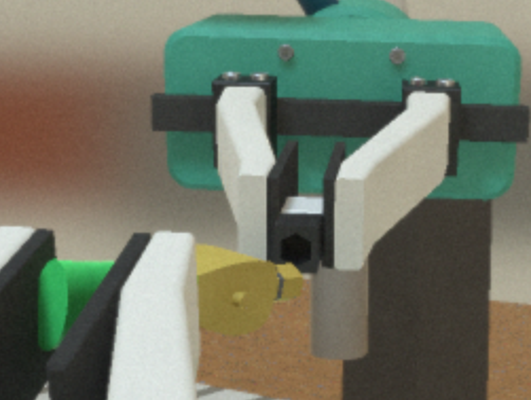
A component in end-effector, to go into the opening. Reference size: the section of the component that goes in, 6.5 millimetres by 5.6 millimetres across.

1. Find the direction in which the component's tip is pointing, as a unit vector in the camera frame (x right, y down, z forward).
[0.52, -0.03, 0.85]
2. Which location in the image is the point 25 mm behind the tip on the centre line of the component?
(190, 291)
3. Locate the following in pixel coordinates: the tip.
(289, 282)
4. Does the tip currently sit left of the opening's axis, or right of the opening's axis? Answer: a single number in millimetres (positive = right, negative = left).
1
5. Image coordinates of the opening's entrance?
(295, 250)
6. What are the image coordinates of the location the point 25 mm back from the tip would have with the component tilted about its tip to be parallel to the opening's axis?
(270, 337)
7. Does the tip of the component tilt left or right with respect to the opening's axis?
right
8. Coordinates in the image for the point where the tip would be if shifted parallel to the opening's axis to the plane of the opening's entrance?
(302, 243)
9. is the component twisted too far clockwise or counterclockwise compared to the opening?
clockwise
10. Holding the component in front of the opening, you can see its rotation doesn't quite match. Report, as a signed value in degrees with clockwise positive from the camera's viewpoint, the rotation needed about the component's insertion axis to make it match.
-6 degrees
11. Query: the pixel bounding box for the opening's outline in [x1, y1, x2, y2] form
[280, 233, 311, 266]
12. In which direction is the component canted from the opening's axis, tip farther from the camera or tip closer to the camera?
farther
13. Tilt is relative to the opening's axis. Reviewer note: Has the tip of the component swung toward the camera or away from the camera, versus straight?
The tip has swung 3° away from the camera.
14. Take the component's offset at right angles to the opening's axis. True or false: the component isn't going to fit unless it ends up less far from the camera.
False
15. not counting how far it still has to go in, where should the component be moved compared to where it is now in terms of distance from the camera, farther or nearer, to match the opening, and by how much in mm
farther, 2 mm
